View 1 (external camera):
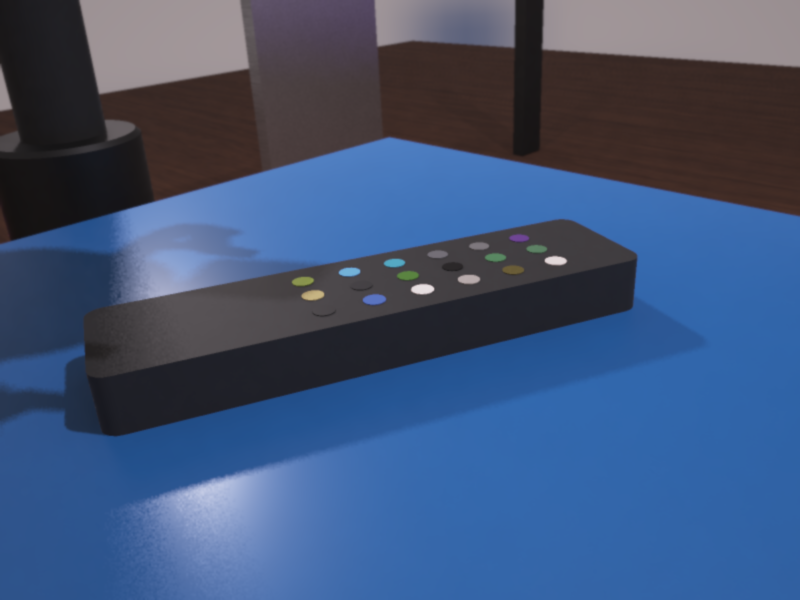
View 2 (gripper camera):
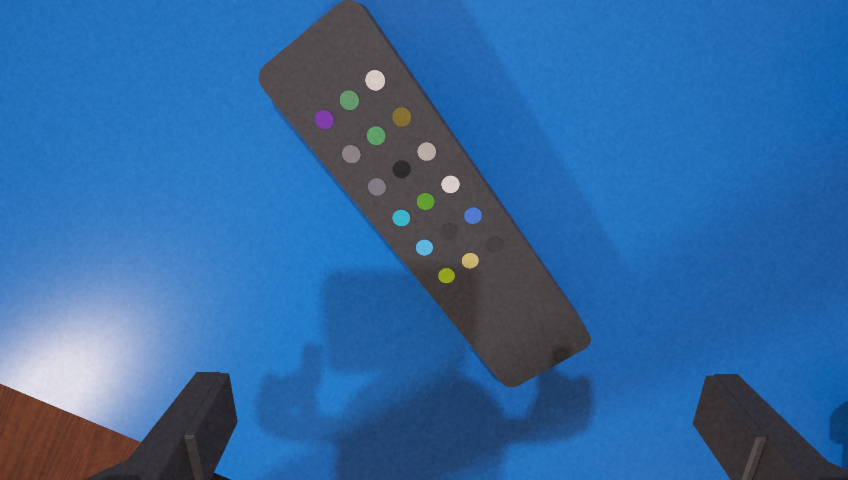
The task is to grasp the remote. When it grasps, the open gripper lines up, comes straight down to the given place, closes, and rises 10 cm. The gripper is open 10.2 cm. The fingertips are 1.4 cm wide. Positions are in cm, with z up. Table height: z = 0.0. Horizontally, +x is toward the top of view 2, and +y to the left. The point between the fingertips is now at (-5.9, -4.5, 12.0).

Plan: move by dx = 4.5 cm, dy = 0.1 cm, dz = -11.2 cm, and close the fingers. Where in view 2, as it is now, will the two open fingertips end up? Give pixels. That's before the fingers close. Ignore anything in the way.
(313, 110) and (574, 112)

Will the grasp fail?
Yes.

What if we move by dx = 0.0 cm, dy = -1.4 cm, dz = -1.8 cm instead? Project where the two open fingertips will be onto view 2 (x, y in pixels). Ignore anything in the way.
(314, 348) and (717, 350)

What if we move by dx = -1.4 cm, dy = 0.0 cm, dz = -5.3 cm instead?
(297, 321) and (606, 323)

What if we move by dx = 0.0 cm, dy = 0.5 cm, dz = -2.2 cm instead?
(245, 341) and (637, 343)

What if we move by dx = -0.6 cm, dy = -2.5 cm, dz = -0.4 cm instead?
(351, 406) and (789, 408)
